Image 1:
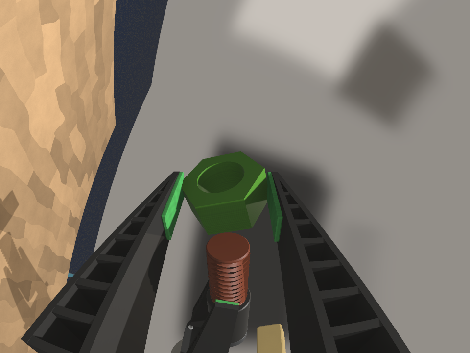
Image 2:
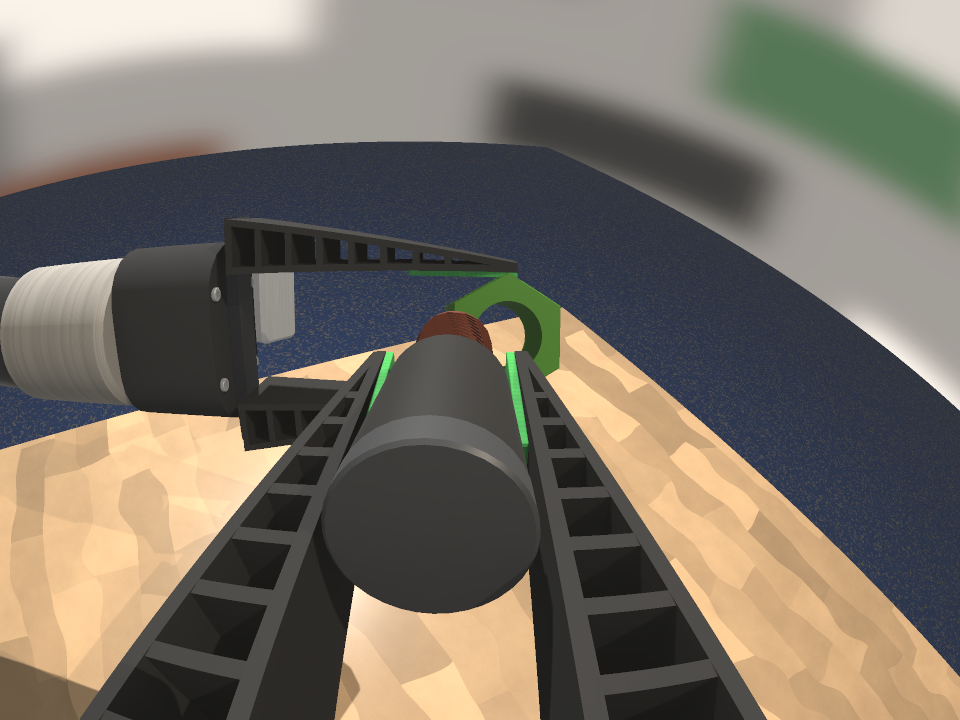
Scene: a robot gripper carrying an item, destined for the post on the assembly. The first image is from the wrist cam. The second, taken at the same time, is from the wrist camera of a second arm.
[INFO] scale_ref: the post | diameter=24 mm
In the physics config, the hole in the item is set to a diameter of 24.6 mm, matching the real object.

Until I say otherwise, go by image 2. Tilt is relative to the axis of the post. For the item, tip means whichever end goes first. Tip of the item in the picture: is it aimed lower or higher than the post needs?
higher
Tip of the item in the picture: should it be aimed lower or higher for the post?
lower
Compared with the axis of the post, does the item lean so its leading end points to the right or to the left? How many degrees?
Right, 11.1°
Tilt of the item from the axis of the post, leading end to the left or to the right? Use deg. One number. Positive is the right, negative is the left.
11.1
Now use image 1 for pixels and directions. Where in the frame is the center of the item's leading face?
(229, 204)
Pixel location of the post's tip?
(227, 245)
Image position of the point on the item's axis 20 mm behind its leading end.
(220, 176)
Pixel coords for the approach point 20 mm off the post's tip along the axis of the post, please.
(227, 214)
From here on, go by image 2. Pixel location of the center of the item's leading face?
(508, 336)
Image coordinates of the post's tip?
(454, 345)
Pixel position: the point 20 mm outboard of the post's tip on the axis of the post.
(456, 331)
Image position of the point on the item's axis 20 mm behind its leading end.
(494, 335)
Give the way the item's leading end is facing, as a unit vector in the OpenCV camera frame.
[0.19, 0.07, -0.98]
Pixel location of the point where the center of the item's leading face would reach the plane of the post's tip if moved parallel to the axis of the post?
(511, 346)
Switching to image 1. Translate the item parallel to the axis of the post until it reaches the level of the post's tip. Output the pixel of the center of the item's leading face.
(229, 224)
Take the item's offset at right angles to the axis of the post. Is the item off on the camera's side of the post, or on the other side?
the other side
